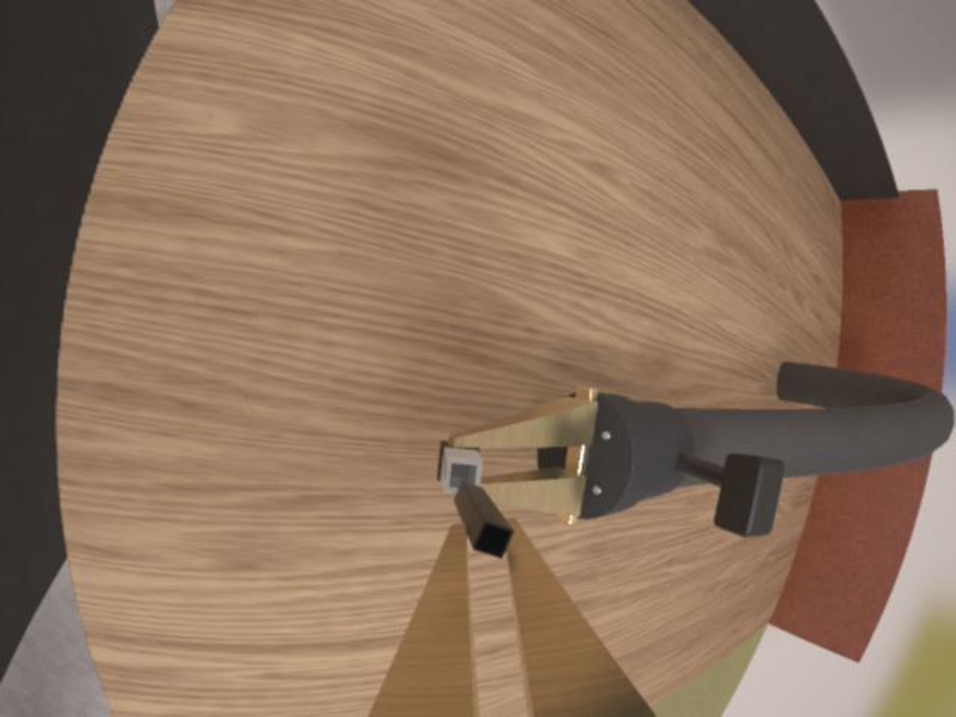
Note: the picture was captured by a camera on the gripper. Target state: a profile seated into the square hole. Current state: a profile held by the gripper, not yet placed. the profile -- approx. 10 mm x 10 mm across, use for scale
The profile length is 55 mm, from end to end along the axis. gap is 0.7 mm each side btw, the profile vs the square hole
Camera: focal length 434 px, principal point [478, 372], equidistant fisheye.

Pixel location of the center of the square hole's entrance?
[462, 476]
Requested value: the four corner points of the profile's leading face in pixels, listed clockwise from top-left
[461, 479], [483, 488], [474, 509], [452, 501]
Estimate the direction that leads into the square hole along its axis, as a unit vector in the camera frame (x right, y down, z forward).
[-0.14, -0.05, 0.99]
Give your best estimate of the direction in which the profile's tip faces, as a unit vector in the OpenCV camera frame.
[-0.16, 0.03, 0.99]
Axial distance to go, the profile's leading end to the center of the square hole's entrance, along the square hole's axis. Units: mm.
14.7 mm
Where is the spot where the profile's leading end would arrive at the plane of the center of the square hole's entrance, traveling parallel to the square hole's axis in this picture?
[464, 484]
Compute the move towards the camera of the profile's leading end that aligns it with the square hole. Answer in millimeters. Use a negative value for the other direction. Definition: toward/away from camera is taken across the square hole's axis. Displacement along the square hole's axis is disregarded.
3.7
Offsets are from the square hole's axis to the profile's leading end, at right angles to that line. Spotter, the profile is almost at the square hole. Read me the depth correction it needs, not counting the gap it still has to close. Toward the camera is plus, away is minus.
+3.7 mm
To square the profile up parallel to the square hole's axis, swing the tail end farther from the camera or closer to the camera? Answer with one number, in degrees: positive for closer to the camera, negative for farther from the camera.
-4
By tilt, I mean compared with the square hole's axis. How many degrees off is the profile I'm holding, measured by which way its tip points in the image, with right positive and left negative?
-3°
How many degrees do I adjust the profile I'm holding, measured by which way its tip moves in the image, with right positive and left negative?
3°
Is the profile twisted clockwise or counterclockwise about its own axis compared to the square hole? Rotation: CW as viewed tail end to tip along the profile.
Clockwise
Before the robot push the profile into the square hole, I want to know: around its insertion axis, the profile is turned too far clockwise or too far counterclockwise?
Too far clockwise
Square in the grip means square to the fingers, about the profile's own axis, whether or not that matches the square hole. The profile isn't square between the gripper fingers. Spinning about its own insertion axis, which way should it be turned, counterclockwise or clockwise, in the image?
counterclockwise
